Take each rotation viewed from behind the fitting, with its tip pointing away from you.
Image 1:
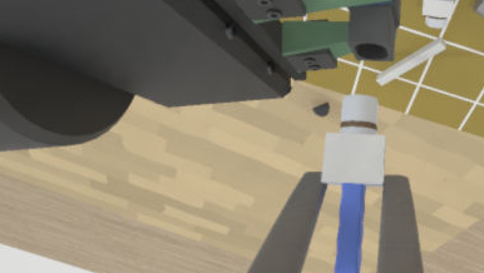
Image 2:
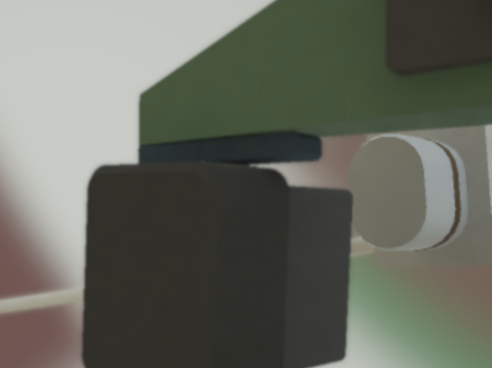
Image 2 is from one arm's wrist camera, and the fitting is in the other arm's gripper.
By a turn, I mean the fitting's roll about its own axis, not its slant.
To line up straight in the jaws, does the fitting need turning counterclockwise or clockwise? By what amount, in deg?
0°
